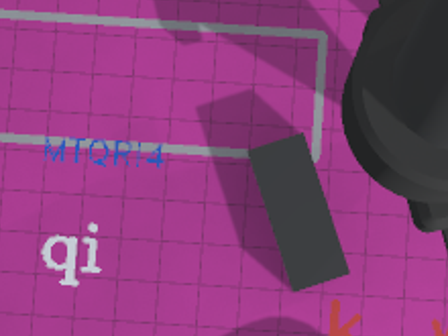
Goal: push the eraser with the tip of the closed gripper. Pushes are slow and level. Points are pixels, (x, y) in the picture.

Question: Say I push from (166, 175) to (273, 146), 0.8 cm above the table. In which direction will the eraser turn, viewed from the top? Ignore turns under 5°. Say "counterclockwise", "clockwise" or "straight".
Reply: clockwise
